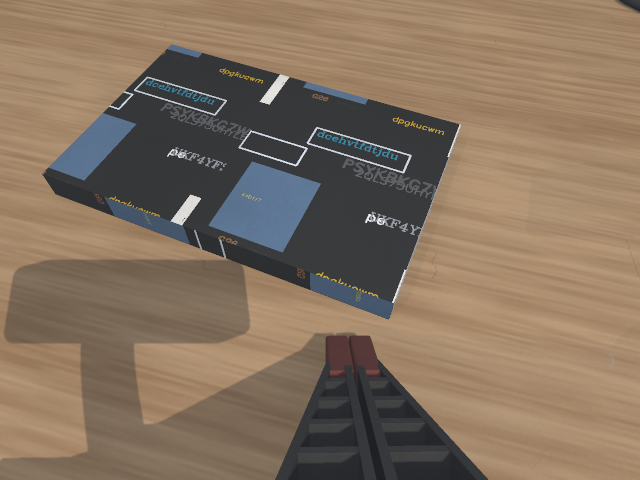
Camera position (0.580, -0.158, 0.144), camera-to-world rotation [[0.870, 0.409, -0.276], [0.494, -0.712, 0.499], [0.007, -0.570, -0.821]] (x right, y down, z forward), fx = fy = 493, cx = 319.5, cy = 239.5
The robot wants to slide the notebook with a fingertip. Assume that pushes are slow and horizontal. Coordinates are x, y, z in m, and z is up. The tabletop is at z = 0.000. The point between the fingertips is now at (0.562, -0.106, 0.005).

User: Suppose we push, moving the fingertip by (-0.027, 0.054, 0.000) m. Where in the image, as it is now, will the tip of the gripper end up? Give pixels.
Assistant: (351, 199)

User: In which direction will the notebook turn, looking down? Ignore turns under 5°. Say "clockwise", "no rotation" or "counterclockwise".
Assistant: counterclockwise
